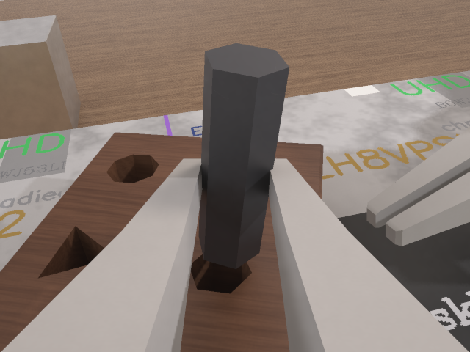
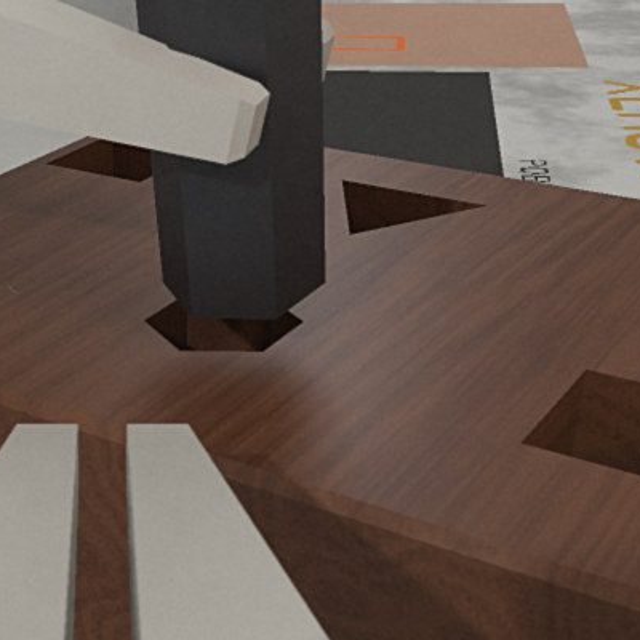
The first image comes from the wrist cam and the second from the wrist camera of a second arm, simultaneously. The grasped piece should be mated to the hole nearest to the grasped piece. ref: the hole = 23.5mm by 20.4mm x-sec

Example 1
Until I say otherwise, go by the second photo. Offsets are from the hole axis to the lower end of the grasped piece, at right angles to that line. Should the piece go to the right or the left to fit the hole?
It should go to the left.

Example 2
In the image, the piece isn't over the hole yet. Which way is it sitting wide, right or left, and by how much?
Right, 2.8 mm

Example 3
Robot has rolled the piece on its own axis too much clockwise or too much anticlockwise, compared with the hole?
clockwise

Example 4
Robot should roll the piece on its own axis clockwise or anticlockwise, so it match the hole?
anticlockwise

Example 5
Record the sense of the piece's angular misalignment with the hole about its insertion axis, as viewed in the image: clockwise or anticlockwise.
clockwise

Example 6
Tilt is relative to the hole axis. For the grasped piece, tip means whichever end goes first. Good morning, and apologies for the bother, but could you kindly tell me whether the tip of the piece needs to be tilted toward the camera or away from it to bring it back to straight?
Toward

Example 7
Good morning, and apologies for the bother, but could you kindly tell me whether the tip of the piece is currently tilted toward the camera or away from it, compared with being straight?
Away

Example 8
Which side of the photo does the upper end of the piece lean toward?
The left.

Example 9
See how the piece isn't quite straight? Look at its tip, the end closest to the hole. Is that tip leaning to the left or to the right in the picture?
Right

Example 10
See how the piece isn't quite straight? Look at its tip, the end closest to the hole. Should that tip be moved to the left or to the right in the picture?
Left

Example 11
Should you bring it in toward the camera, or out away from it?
Out away from it

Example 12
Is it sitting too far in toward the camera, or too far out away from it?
Too far in toward the camera
